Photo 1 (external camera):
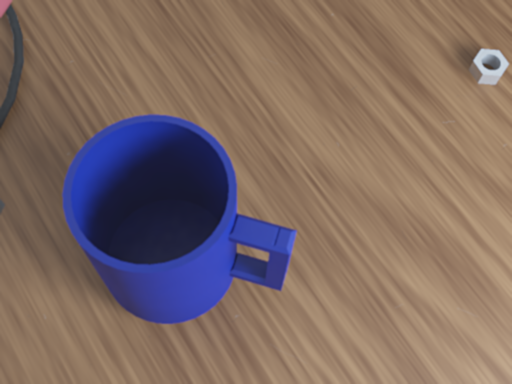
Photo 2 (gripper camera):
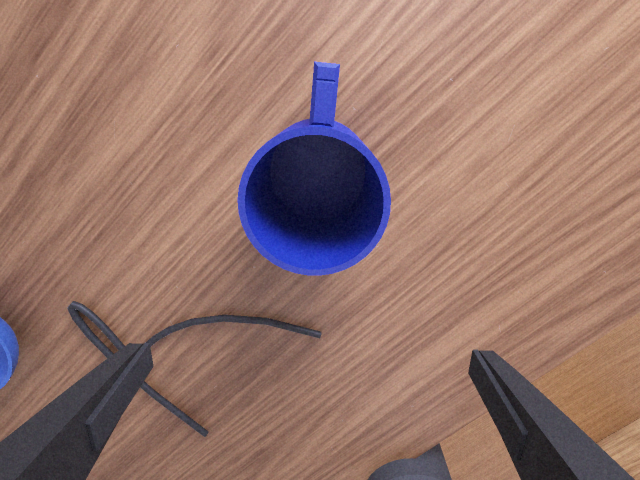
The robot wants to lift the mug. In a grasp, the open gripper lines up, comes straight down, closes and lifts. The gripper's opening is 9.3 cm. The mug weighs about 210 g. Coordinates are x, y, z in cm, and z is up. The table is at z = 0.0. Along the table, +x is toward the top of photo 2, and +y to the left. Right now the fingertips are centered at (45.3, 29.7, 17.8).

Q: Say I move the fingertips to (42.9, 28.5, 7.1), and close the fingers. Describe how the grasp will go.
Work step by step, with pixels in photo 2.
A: Open fingertips: (258, 272) and (418, 275)
Their height above the table: 7.1 cm
Way in: clear.
Between the pads: nothing. They close 0.5 cm to the side of it.
Answer: The fingers miss it, and close on air.

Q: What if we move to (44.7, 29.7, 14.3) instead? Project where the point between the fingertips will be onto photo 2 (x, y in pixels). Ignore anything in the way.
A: (314, 311)

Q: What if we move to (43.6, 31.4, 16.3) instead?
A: (264, 370)

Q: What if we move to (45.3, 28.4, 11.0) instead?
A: (345, 263)
